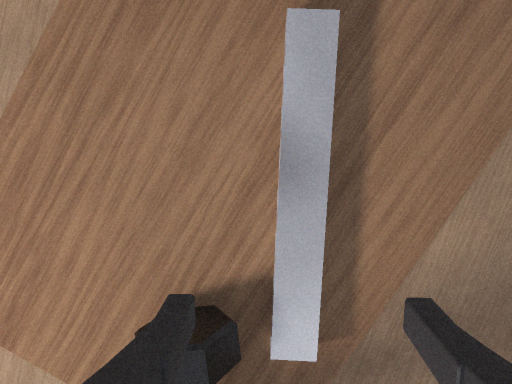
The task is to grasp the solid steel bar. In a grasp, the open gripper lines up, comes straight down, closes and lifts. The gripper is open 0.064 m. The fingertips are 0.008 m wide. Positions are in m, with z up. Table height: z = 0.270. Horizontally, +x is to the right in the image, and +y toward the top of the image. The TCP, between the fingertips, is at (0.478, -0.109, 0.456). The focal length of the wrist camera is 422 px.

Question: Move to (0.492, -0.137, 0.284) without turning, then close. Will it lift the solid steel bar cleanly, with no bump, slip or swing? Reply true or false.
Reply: false

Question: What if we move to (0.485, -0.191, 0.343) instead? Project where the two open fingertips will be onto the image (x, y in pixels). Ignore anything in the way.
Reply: (242, 358) and (348, 360)

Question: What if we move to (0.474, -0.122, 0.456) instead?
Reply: (181, 349) and (385, 353)

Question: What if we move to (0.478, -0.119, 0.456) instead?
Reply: (196, 339) and (401, 343)
